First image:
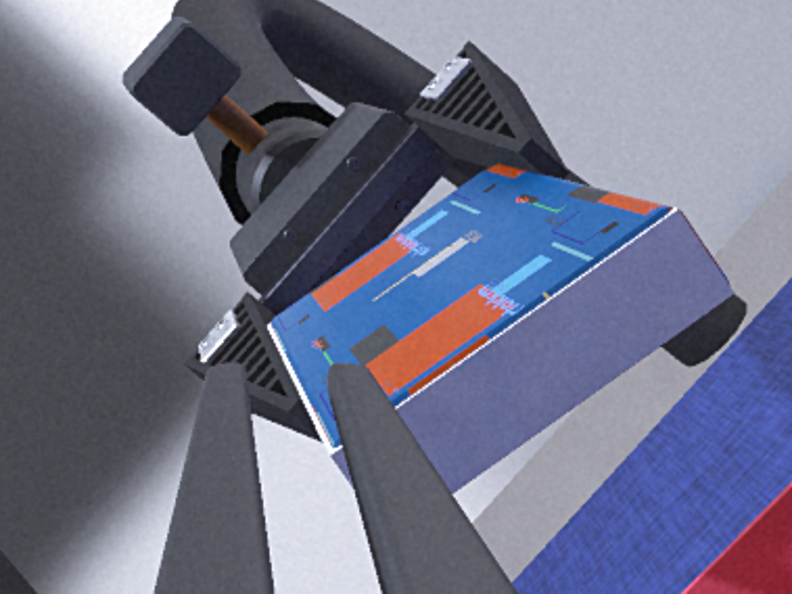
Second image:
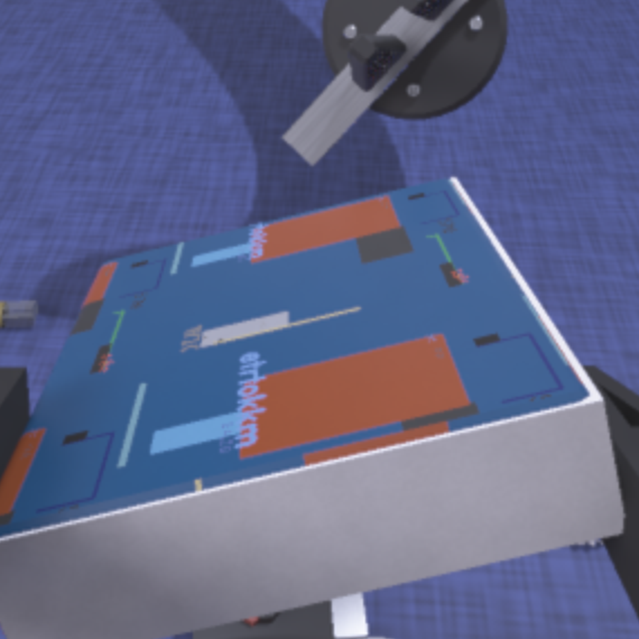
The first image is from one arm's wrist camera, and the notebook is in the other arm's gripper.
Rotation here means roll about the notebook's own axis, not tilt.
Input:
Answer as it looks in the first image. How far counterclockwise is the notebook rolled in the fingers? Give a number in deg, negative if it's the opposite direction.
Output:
-14
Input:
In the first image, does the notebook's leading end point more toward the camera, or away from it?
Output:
toward
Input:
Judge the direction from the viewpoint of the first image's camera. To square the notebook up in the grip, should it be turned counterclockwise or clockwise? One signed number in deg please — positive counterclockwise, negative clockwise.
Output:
+14
